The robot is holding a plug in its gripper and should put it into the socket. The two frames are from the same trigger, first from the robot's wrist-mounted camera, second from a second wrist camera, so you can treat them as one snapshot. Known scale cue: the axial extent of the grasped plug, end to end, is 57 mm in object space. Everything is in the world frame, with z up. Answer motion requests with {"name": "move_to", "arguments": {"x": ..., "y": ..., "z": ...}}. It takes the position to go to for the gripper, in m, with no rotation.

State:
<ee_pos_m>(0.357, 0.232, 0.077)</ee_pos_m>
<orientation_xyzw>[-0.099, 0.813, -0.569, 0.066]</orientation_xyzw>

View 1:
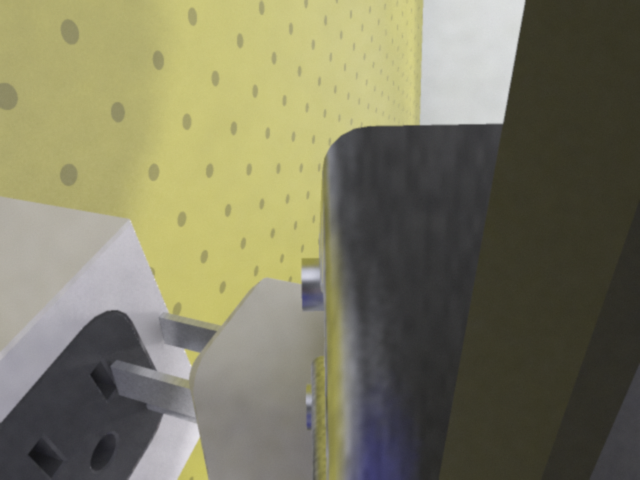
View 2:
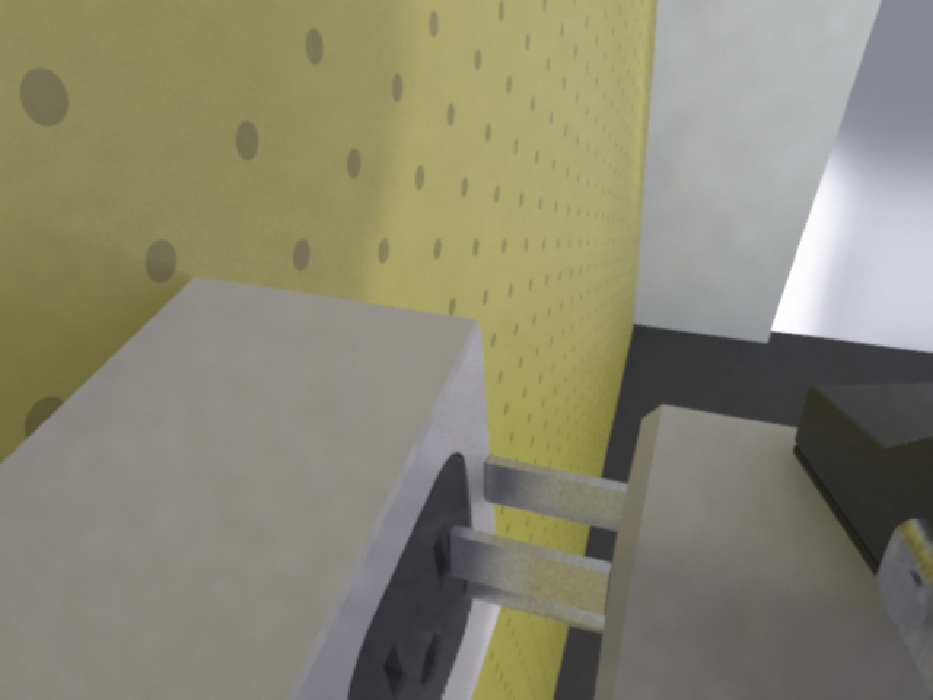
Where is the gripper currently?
(0.357, 0.232, 0.077)
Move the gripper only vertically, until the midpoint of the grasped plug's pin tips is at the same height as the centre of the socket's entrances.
{"name": "move_to", "arguments": {"x": 0.357, "y": 0.232, "z": 0.077}}
